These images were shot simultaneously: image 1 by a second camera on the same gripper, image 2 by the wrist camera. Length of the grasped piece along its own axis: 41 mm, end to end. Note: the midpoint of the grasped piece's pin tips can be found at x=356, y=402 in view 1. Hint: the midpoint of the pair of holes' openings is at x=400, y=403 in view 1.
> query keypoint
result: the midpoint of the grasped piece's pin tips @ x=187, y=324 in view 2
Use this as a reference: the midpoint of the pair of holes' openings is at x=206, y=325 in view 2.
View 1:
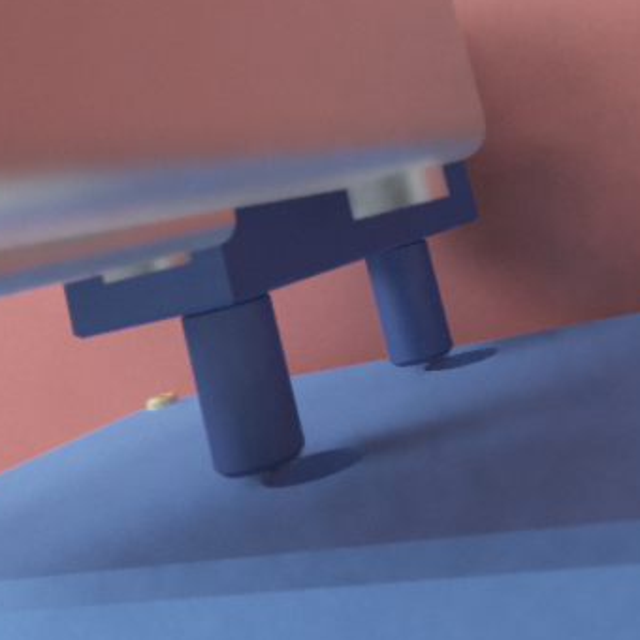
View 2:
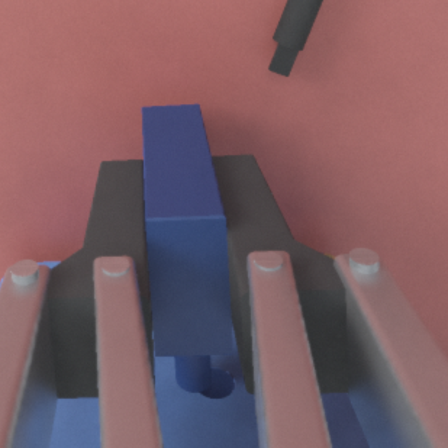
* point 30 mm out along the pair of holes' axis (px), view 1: x=322, y=91
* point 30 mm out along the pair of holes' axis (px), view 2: x=199, y=202
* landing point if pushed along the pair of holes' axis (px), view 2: x=187, y=327
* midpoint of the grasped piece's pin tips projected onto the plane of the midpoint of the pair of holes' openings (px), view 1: x=358, y=412
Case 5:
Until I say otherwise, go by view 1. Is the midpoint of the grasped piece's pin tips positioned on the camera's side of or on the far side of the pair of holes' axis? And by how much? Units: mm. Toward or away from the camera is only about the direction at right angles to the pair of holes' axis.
1.5 mm to the far side
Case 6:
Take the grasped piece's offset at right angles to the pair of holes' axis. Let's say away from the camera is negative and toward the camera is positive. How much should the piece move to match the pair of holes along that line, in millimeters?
+1.5 mm
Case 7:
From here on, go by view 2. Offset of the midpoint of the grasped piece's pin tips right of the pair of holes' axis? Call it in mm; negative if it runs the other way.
-4.1
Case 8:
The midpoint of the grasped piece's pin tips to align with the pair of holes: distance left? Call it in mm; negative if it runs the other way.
-4.1
